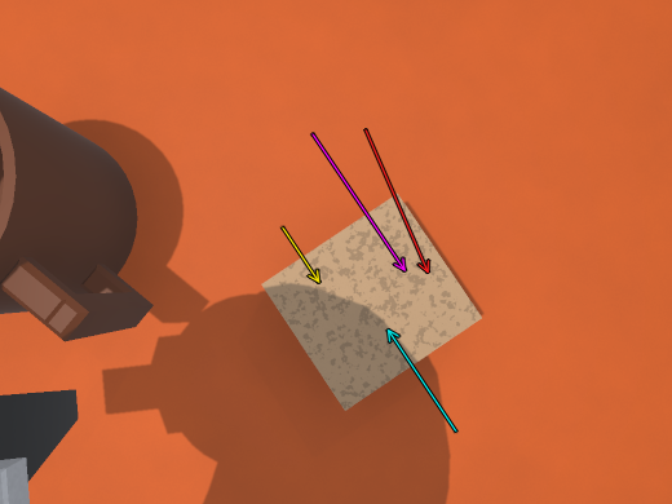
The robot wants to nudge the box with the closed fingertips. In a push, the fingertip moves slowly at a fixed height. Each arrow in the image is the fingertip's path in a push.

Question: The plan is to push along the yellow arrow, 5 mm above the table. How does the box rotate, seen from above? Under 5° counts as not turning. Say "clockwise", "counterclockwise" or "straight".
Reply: counterclockwise
